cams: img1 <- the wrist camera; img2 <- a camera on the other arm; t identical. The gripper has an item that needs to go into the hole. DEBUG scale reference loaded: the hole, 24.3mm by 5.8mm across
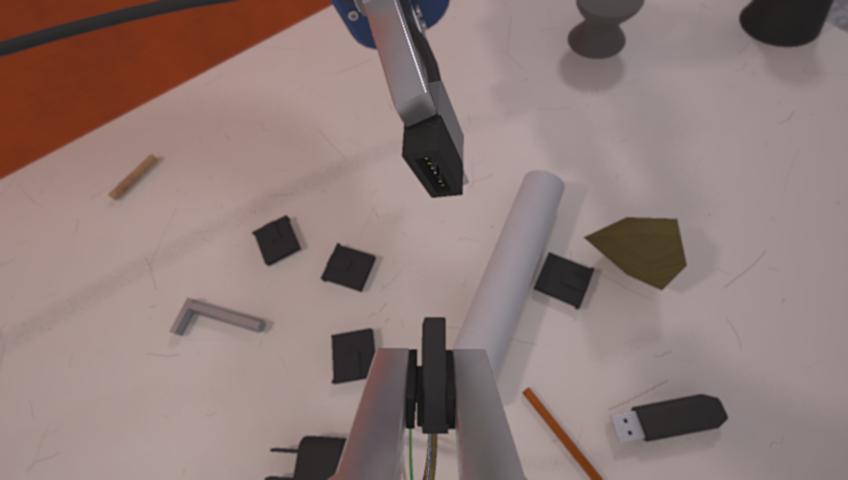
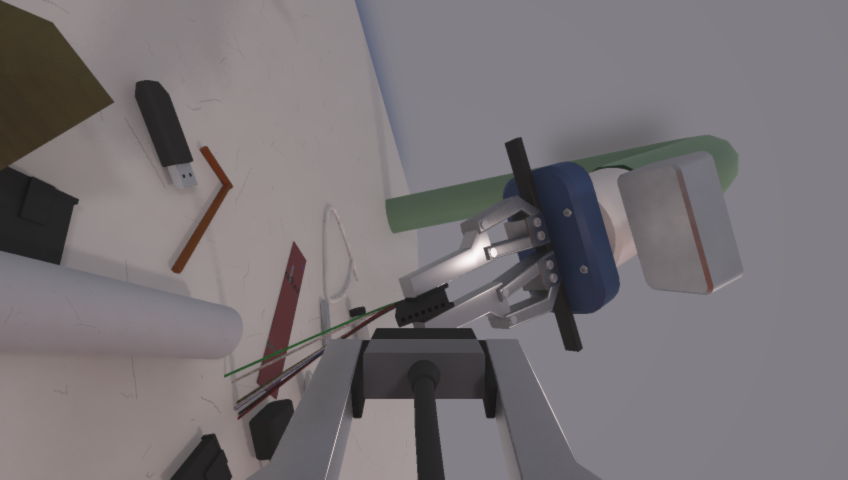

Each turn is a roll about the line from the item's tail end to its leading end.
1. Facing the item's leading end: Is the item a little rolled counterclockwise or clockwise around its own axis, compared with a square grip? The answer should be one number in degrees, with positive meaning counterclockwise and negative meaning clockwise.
3
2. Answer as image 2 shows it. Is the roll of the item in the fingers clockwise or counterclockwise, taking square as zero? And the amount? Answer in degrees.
Counterclockwise, 3 degrees
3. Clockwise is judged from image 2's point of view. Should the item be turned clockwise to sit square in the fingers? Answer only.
Yes
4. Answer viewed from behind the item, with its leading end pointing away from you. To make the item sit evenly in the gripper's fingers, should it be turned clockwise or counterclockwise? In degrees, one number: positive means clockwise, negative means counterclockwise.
-3
